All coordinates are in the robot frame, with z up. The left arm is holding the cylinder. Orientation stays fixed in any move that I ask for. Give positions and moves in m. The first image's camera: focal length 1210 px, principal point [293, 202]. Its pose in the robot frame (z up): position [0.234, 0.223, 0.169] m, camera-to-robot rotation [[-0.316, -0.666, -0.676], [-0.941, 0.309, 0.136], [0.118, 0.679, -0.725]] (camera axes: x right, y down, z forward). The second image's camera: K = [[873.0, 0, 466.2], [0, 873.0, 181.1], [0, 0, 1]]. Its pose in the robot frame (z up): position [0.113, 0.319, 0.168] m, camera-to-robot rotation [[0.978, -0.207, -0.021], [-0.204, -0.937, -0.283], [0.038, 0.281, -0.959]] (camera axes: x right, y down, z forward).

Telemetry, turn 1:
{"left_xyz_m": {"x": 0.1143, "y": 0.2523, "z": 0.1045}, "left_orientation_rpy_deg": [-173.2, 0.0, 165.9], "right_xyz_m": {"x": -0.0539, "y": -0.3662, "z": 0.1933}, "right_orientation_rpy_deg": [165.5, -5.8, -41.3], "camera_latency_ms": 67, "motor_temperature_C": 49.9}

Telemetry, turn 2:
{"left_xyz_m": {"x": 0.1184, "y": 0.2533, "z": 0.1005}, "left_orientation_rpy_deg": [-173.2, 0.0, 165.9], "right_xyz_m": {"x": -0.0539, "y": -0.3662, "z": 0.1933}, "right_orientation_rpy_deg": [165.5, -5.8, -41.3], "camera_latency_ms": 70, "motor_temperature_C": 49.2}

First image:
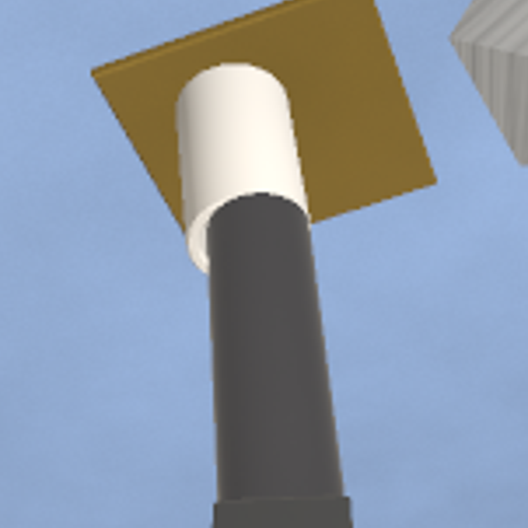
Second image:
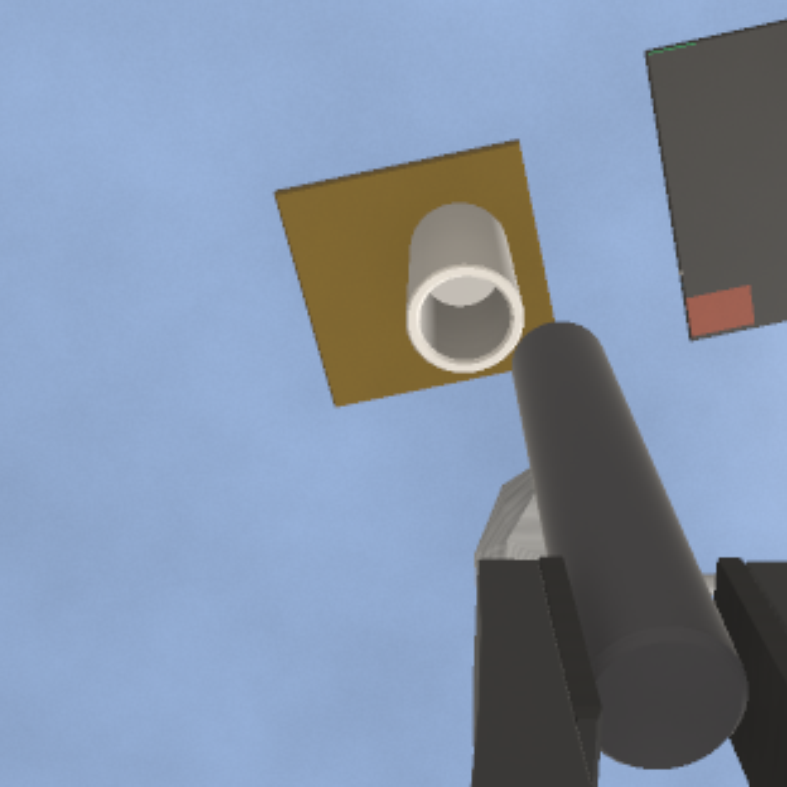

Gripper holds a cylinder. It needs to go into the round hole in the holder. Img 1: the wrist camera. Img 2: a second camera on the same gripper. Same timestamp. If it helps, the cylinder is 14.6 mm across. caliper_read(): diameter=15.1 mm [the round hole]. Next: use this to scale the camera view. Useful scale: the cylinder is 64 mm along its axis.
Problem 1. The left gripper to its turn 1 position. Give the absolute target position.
{"x": 0.1143, "y": 0.2523, "z": 0.1045}
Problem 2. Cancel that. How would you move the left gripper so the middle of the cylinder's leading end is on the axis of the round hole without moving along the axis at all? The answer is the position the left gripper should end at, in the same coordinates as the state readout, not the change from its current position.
{"x": 0.1052, "y": 0.2582, "z": 0.1005}
